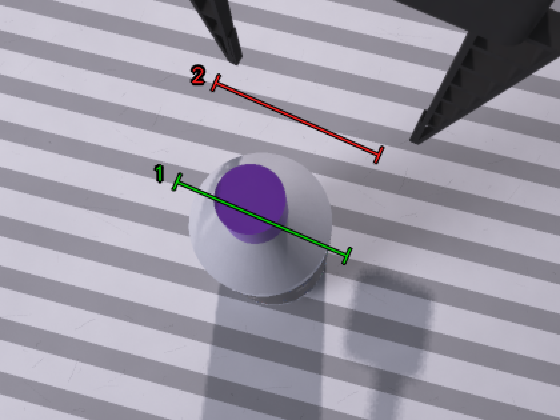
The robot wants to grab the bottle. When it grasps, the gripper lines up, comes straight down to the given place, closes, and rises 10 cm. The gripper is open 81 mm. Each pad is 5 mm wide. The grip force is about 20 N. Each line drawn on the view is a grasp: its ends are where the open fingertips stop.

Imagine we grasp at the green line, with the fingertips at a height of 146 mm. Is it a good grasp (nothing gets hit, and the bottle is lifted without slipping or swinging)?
Yes
